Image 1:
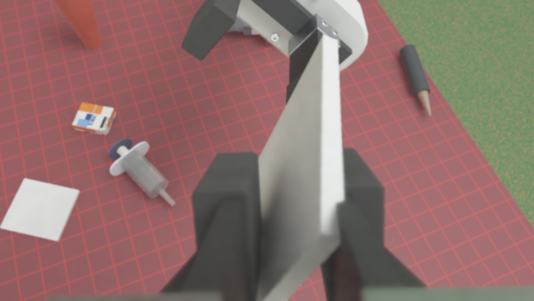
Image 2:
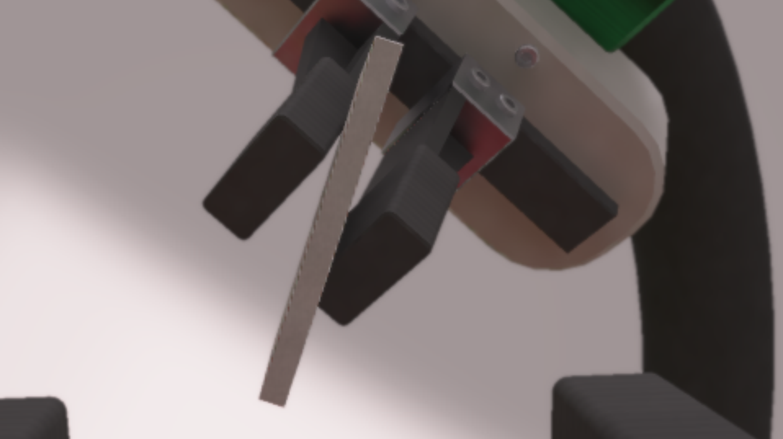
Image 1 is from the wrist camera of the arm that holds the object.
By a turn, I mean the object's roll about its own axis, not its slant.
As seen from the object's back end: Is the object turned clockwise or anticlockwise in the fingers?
clockwise
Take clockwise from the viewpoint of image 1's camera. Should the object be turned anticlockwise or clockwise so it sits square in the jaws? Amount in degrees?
anticlockwise, 23 deg
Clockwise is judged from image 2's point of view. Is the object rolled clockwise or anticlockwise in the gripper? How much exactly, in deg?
anticlockwise, 23 deg
